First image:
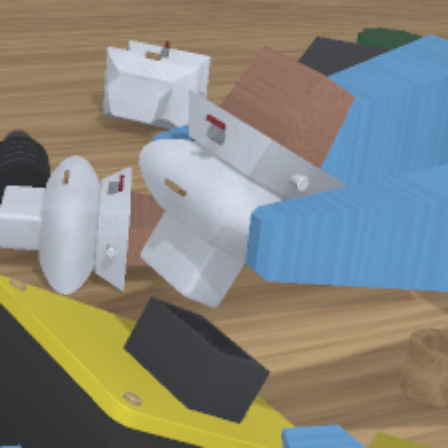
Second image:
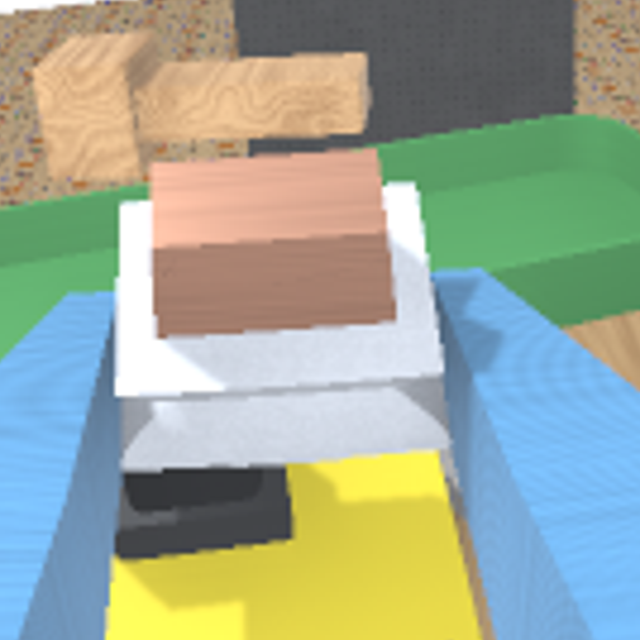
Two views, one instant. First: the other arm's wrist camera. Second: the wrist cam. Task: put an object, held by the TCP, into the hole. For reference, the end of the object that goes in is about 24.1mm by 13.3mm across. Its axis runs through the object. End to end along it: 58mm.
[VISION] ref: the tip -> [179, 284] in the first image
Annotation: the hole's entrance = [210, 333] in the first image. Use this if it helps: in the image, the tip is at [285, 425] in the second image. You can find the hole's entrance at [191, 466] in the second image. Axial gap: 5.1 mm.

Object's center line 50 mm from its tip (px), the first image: [290, 100]
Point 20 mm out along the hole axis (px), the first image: [252, 258]
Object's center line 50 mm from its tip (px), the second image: [269, 238]
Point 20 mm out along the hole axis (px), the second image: [176, 405]
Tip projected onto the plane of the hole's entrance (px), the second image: [286, 440]
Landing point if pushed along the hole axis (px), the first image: [169, 302]

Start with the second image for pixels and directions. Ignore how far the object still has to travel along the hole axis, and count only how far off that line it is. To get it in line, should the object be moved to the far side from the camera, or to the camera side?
To the camera side, 2.0 mm.

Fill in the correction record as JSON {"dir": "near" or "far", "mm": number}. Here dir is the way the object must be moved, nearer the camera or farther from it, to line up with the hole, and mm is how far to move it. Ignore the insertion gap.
{"dir": "near", "mm": 2.0}

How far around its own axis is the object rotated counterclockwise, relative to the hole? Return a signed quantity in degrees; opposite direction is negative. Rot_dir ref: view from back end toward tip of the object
-4.9

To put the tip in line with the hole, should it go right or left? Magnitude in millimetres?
Left, 15.0 mm

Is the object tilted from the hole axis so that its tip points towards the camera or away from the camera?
Away

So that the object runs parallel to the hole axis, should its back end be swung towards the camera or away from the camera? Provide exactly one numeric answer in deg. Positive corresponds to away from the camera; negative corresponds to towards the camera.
2.0

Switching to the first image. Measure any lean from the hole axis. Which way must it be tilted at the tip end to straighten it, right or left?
right

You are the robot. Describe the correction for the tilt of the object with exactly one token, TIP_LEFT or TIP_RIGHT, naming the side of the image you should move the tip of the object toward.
TIP_RIGHT
